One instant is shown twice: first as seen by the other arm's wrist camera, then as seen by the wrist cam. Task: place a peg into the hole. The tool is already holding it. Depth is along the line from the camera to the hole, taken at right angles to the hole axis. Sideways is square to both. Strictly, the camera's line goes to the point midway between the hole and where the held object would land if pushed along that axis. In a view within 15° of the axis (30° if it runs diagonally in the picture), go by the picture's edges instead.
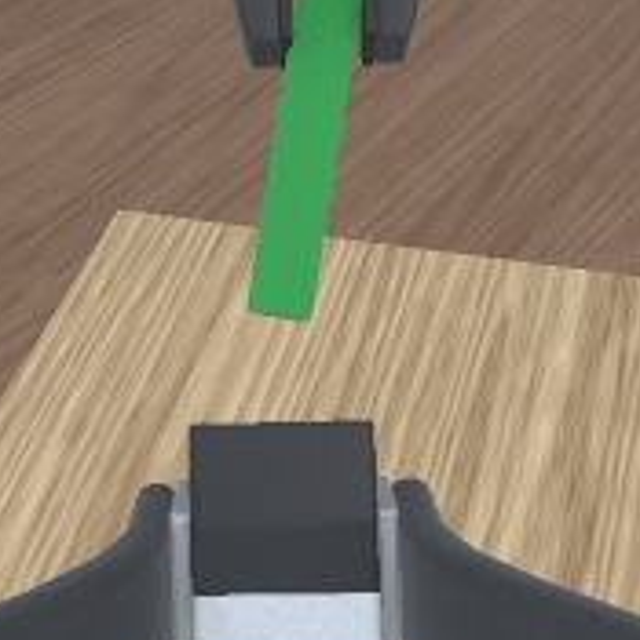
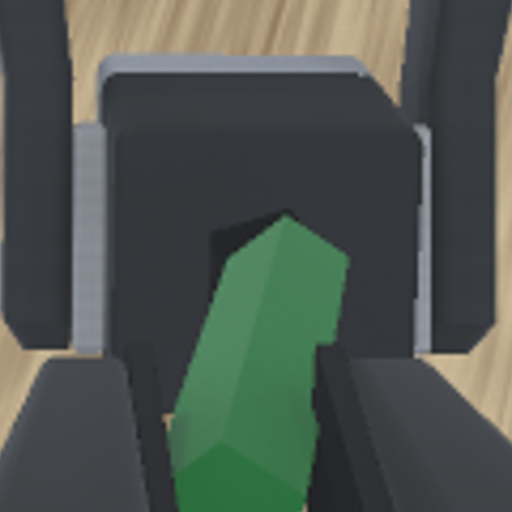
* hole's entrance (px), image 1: (280, 423)
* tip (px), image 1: (277, 316)
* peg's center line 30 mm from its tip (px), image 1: (321, 41)
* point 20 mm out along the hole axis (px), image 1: (275, 238)
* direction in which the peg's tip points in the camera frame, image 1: [-0.16, 0.99, -0.06]
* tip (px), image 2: (288, 276)
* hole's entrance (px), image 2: (266, 273)
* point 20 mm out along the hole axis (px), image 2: (306, 370)
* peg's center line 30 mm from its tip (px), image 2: (246, 443)
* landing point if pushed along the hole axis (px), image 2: (267, 227)
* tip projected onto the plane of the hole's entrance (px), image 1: (281, 422)
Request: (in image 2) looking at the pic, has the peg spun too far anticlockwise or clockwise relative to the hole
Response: anticlockwise
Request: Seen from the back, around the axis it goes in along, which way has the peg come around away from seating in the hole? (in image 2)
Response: Counterclockwise
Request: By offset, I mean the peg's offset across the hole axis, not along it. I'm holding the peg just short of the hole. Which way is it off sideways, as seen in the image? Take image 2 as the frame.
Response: Right.
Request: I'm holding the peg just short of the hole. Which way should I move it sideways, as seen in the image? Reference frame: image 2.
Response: Left.
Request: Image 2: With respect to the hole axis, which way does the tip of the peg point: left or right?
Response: right
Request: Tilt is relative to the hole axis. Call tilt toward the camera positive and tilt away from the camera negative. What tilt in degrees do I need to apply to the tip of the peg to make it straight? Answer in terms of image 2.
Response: +5°
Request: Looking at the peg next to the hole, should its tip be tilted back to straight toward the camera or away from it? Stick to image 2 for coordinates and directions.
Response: Its tip should be tilted back toward the camera.
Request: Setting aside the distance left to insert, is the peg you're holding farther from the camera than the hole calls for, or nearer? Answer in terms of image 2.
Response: Nearer
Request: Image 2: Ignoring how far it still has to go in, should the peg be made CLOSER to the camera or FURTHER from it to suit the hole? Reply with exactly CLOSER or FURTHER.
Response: FURTHER
